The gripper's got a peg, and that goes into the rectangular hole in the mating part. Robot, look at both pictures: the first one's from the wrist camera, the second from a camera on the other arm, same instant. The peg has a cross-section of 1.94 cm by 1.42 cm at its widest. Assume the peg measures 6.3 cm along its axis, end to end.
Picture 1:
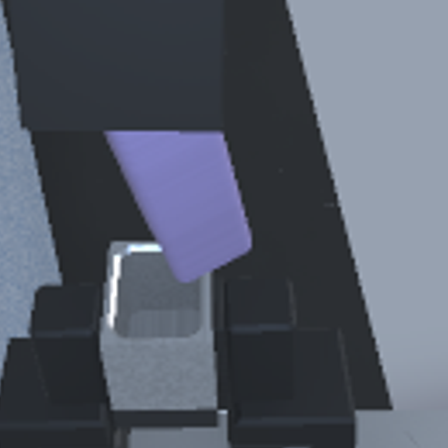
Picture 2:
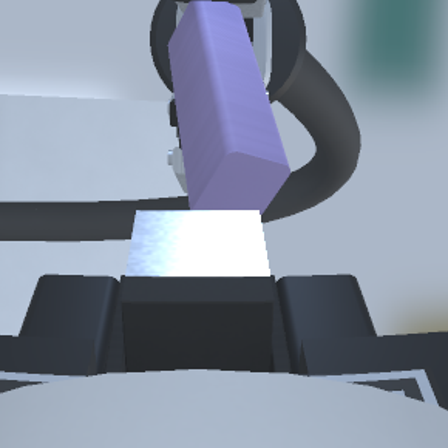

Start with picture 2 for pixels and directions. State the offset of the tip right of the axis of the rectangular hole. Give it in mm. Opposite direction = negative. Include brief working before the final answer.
Tip at (239, 193), rectangular hole at (197, 275)
Gap along the axis ≈ 22.3 mm
Pushed straight in, it lands at (247, 251)
Its miss has a component of 50.7 px right
Scale that way ≈ 5.91 px/mm
Offset = 50.7 / 5.91 = 8.6 mm
=> 8.6
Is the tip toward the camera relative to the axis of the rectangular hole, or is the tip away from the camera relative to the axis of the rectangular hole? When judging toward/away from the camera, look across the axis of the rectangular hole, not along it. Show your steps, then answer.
Picture 2: tip at (239, 193), rectangular hole at (197, 275)
Picture 1: tip at (192, 220), rectangular hole at (157, 289)
Let g be the gap along the axis, d the offset away from picture 2's camera, and s the offset to the right in picture 2
s ≈ 8.6 mm
In picture 2 it looks 16.1 mm out along the axis: 0.54 g - 0.84 d + 0.05 s = 16.1
In picture 1 it looks 10.4 mm out along the axis: 0.66 g + 0.74 d - 0.15 s = 10.4
Solving: g = 22.4 mm, d = -4.2 mm
=> Toward
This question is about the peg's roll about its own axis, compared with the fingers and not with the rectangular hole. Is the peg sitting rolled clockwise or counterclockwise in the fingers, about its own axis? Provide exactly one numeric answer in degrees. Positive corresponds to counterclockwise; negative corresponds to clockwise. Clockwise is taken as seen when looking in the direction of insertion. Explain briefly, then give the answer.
Across its tip, its midline runs from (207, 185) to (271, 201)
Square in the fingers, that would run from (204, 194) to (275, 192)
So it's rolled about 21° counterclockwise
=> 21
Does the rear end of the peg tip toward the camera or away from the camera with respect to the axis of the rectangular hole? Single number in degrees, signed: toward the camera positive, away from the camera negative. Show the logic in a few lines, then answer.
Tip at (239, 193)
50 mm back along its center line: (209, 54)
If it were straight, that would be at (229, 108)
The difference has a component of 58.6 px toward the camera
At about 3.71 px/mm, that's 58.6 / 3.71 = 15.8 mm
Its rear end leans asin(15.8 / 50) = 18° that way, so its tip points away from the camera
=> 18
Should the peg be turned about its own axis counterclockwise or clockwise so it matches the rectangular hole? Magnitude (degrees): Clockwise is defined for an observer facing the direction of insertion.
Clockwise, 24 degrees
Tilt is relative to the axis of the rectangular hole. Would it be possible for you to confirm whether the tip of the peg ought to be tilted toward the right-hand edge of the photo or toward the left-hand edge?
It ought to be tilted toward the left-hand edge.
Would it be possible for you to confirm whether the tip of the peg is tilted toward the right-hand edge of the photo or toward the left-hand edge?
It is tilted toward the right-hand edge.
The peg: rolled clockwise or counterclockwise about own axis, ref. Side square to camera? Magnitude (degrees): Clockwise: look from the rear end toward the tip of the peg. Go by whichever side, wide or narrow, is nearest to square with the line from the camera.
Counterclockwise, 36 degrees
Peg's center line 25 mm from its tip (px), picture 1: (163, 144)
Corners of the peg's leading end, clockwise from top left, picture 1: (133, 196), (204, 159), (256, 247), (180, 287)
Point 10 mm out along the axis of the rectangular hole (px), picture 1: (152, 252)
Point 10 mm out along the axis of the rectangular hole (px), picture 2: (197, 246)
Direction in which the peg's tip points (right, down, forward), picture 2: [0.11, 0.59, -0.80]
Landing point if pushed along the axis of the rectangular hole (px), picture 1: (201, 307)
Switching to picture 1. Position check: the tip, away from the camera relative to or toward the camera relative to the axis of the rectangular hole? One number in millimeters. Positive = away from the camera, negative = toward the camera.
-5.5
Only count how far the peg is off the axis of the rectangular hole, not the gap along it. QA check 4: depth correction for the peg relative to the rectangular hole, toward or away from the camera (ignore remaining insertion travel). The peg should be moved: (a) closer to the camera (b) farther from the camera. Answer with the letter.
b
